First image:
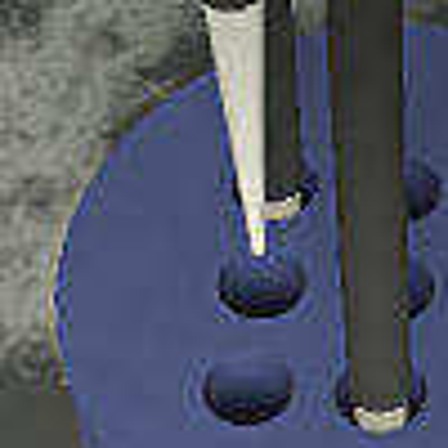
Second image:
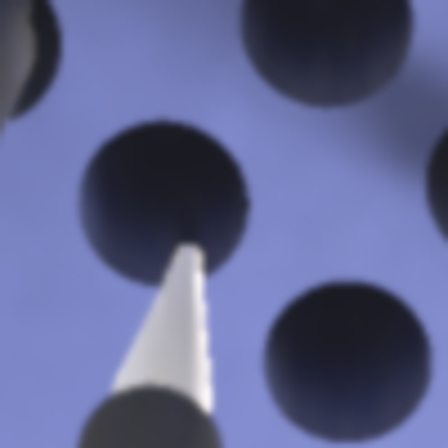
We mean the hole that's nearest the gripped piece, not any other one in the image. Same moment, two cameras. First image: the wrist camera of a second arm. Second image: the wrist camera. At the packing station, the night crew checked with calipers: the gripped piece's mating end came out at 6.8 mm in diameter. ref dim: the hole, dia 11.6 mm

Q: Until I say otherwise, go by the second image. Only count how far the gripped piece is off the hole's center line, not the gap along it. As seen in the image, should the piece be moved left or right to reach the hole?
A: Left
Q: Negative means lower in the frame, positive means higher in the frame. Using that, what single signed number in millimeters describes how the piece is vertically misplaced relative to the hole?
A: -1.2 mm
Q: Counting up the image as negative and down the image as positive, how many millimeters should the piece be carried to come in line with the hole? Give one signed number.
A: -1.2 mm
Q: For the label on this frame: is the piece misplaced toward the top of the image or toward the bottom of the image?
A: Bottom
